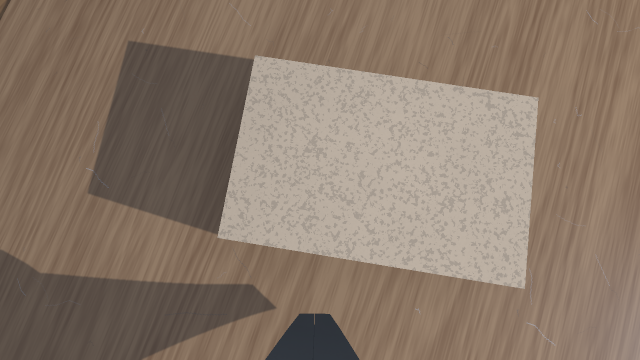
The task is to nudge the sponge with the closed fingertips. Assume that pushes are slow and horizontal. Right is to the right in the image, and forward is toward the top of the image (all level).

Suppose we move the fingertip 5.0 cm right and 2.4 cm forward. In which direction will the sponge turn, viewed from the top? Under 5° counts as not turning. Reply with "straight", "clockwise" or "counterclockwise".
counterclockwise

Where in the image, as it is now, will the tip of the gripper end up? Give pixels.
(444, 255)

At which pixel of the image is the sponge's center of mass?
(377, 173)

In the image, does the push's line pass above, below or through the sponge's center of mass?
Below it
